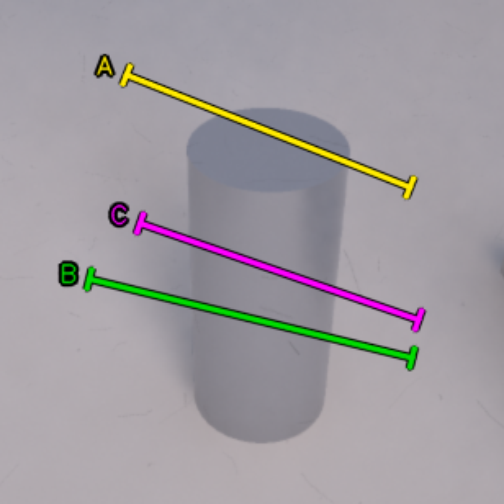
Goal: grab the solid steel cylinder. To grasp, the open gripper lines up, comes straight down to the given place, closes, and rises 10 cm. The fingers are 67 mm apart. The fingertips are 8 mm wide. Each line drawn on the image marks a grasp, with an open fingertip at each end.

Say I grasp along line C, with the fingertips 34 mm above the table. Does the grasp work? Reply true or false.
true
